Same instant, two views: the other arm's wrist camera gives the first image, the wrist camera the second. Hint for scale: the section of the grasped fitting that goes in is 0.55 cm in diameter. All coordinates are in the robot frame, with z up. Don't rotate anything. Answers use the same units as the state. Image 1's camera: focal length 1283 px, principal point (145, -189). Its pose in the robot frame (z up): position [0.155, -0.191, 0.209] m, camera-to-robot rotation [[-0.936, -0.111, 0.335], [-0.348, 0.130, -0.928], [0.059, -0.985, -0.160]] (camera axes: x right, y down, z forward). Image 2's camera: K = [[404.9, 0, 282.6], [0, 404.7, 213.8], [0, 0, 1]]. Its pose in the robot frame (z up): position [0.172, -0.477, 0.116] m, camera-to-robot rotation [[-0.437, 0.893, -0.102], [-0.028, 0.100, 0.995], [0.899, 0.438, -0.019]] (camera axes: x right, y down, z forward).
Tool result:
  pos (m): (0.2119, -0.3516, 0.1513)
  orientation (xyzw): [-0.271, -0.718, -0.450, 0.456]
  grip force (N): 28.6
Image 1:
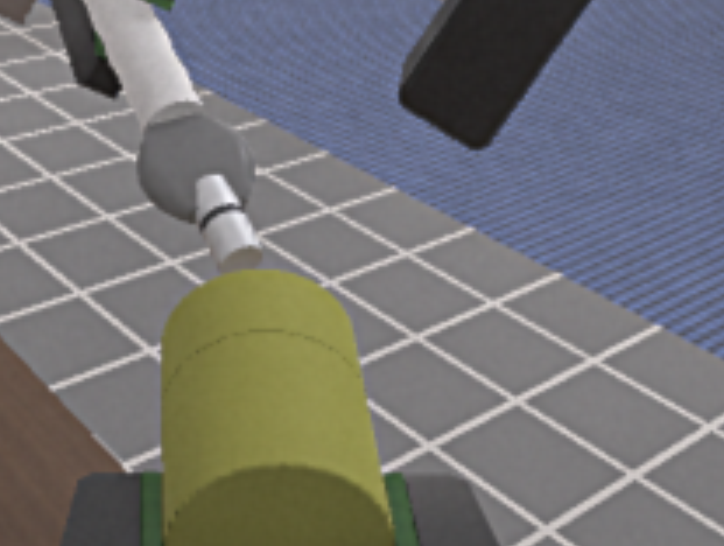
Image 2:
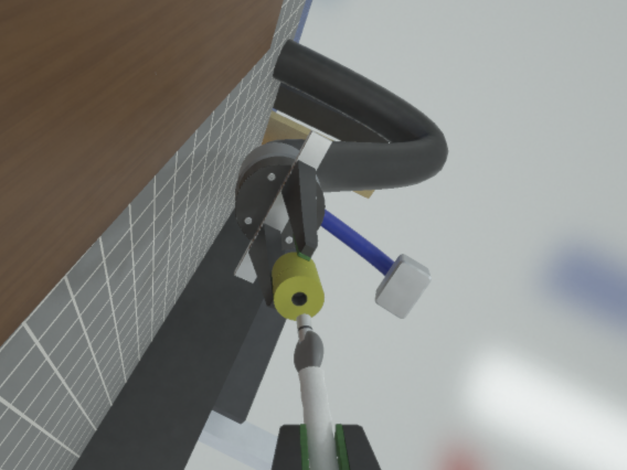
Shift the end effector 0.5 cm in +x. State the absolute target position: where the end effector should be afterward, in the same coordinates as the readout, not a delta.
(0.2169, -0.3516, 0.1513)
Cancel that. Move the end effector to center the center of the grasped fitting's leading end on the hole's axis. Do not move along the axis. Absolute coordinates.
(0.2111, -0.3521, 0.1505)
